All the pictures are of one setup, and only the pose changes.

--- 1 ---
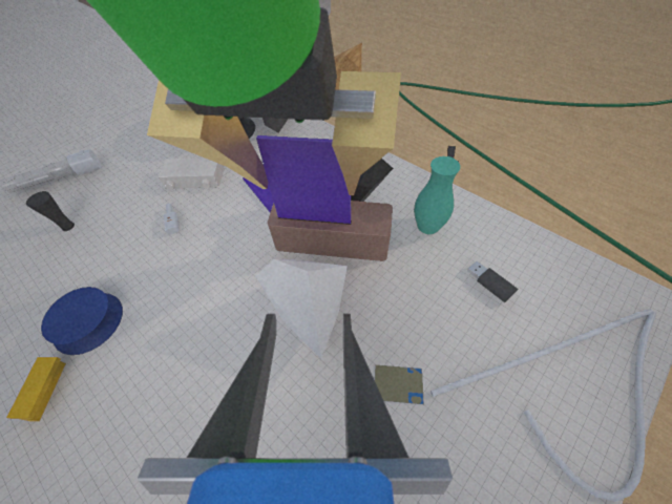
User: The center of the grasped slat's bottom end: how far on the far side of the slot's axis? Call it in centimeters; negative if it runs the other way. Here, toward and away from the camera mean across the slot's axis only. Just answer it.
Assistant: 0.00
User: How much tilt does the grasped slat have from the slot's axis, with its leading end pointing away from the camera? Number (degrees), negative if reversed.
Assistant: 0
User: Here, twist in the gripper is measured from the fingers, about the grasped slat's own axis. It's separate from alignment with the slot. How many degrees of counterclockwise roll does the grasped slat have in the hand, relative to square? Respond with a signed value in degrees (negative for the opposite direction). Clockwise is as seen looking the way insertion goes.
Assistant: 0
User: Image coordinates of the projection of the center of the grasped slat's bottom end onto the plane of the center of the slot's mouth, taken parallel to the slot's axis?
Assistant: (314, 219)

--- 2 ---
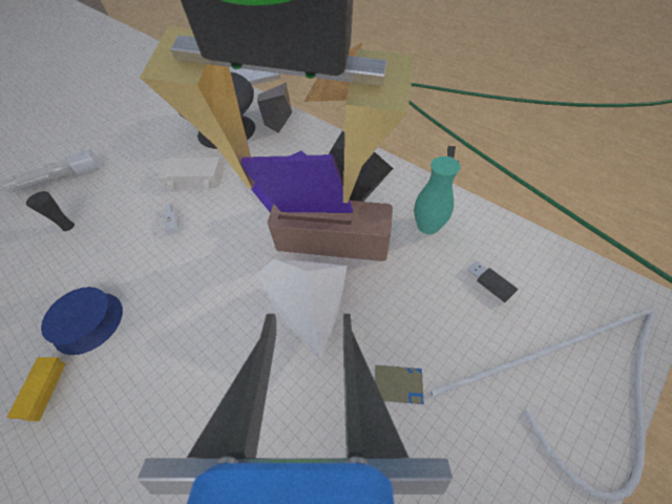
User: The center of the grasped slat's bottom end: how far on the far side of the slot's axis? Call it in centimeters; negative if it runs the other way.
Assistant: 0.35
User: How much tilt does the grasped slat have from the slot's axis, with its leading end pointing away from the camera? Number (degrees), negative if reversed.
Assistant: 17
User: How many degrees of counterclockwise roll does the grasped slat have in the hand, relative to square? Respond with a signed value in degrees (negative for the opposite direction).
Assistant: 3
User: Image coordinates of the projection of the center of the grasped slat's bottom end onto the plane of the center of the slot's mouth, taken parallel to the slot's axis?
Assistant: (316, 216)

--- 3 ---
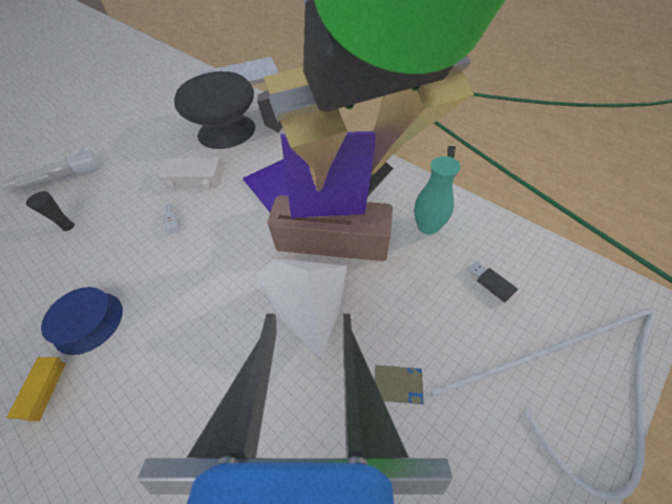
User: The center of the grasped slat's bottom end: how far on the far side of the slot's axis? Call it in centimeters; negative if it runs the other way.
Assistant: 0.13
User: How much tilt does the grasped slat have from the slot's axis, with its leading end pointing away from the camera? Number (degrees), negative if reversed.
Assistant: 1
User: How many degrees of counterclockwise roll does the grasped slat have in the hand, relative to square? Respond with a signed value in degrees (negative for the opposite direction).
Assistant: -17
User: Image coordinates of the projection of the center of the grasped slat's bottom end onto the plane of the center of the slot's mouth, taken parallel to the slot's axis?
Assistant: (328, 216)

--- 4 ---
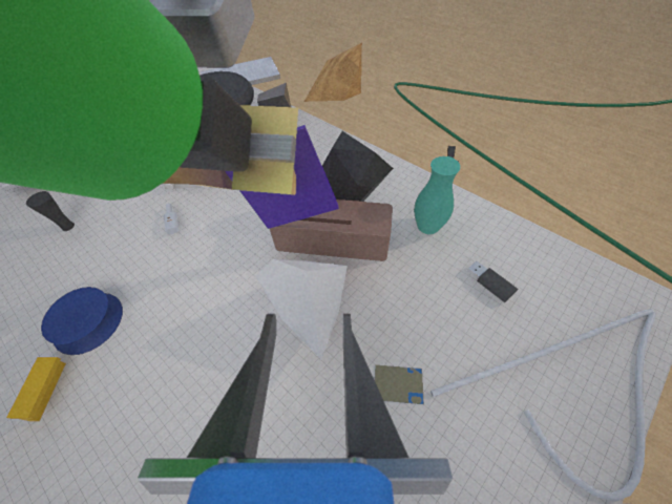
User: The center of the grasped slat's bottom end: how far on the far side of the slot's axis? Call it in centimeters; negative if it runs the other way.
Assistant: -0.26
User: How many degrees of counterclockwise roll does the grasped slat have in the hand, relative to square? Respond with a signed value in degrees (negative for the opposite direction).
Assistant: 15
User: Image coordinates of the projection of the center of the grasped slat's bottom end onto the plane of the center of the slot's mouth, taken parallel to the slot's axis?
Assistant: (303, 223)

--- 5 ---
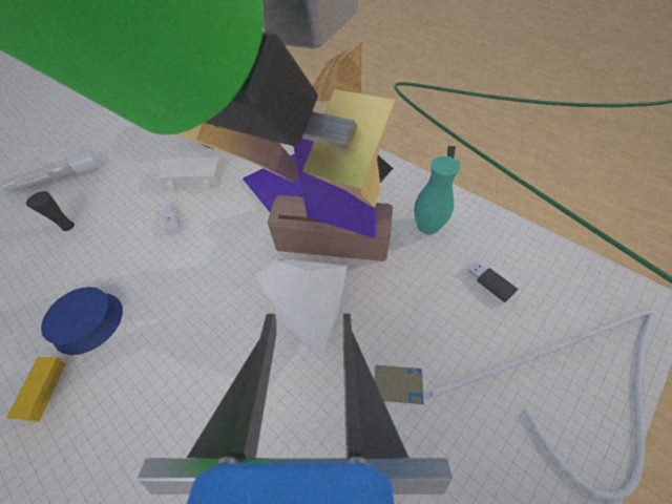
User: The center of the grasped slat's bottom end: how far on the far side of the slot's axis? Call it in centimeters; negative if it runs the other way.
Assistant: -1.57
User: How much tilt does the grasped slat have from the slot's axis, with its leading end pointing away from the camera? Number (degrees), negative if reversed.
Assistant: -9
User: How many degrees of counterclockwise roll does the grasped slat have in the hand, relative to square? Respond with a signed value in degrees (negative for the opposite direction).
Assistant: 0
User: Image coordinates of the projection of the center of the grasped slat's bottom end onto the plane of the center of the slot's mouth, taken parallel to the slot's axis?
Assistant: (340, 230)

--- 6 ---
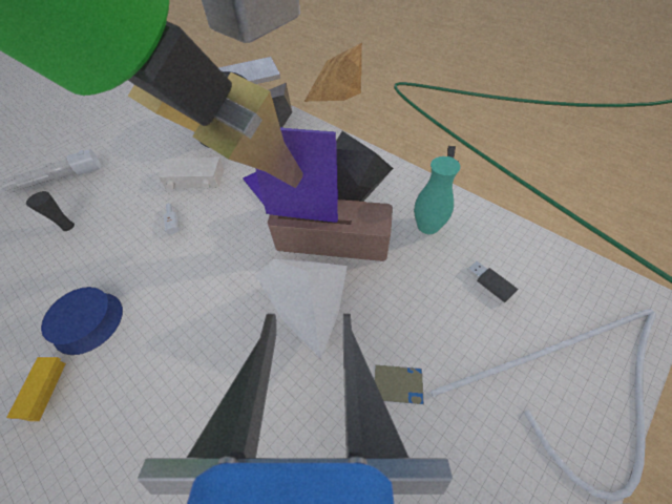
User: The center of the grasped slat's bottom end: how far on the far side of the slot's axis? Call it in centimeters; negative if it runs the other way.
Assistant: 0.43
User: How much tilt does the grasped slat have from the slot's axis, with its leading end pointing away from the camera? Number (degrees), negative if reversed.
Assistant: -6
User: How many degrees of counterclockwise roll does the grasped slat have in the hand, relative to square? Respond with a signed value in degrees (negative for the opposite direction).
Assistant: 28
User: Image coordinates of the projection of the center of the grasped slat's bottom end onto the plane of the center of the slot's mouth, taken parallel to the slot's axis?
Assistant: (301, 218)
